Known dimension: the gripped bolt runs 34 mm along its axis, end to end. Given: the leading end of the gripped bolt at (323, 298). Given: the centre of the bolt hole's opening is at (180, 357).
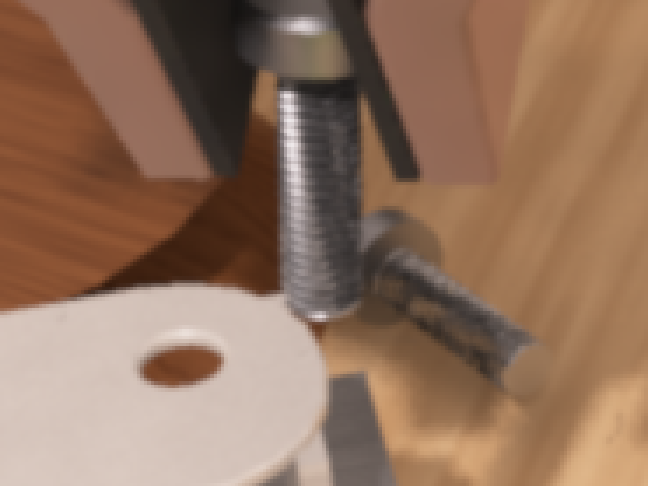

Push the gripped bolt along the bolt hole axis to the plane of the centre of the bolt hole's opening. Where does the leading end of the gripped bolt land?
(331, 363)
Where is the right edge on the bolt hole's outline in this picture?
(223, 351)
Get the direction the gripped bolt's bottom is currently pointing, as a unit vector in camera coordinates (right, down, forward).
[0.04, 0.75, 0.66]
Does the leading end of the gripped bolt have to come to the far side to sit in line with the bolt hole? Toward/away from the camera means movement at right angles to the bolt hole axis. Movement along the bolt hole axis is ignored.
Yes
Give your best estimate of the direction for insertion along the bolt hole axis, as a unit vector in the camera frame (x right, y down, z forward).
[0.13, 0.74, 0.66]
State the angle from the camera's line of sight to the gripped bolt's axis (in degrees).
55.4°
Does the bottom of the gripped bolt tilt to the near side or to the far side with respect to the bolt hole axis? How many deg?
Near side, 0.1°
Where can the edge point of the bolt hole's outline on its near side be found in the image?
(183, 383)
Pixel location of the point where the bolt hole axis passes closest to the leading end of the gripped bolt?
(170, 292)
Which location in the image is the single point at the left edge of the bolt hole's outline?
(138, 364)
